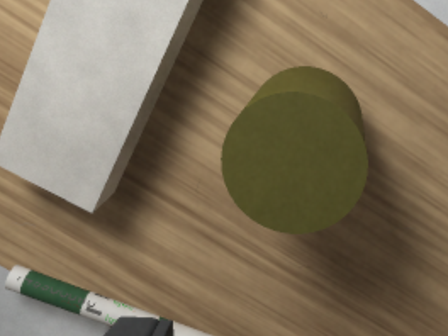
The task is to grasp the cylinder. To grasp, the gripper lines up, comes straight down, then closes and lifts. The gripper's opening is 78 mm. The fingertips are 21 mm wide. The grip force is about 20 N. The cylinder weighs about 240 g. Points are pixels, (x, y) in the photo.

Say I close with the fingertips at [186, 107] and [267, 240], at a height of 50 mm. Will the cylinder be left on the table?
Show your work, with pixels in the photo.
Way in: clear.
The fingers overlap it by 32 mm from their tips.
They meet a corner or a slope.
That's too steep for friction to hold.
Answer: Yes
